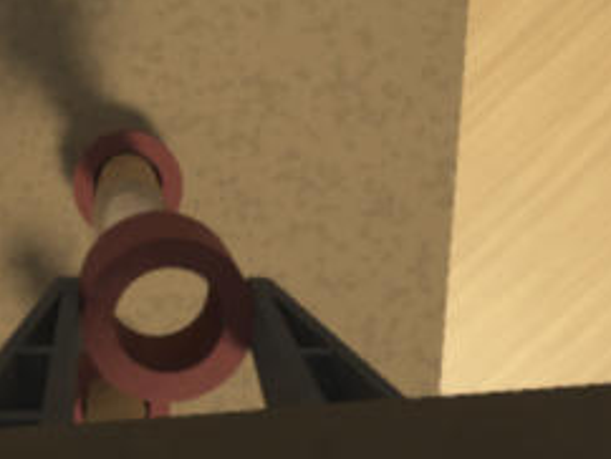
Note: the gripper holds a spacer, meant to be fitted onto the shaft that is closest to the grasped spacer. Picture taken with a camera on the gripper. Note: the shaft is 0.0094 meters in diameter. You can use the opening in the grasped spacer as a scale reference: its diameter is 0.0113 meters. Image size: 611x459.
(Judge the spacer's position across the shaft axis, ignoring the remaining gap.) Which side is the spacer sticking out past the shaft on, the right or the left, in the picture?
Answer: right
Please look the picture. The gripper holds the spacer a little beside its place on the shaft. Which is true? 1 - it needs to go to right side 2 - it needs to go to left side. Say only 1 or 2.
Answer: 2
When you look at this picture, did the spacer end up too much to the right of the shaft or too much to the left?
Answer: right
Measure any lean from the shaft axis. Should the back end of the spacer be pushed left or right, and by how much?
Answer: Left, 4°
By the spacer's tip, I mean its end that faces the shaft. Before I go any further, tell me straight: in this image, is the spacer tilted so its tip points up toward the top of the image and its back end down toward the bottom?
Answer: Yes
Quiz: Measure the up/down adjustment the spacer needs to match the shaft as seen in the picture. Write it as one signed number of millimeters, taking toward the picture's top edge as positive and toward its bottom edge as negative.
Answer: +6 mm
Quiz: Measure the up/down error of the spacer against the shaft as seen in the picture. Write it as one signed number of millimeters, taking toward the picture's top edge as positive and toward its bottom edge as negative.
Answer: -6 mm
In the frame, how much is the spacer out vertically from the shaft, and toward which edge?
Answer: 6 mm, toward the bottom edge
